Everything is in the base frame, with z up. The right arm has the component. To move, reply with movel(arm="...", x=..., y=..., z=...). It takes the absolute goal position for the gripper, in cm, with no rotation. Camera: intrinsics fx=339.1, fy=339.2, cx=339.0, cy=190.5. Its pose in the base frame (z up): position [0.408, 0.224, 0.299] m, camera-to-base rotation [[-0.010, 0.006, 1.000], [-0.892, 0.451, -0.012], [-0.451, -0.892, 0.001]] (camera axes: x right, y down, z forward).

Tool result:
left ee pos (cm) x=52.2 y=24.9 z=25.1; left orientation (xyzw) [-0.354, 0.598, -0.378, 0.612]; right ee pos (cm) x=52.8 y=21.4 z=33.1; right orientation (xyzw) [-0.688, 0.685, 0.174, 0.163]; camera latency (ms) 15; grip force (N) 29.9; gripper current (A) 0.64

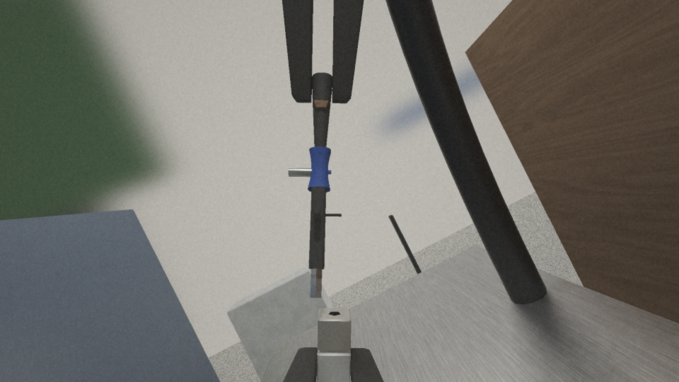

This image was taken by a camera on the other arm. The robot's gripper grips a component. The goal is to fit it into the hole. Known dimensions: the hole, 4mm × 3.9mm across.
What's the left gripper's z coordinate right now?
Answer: 25.1
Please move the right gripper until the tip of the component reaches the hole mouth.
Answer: movel(arm="right", x=53.5, y=21.2, z=32.2)
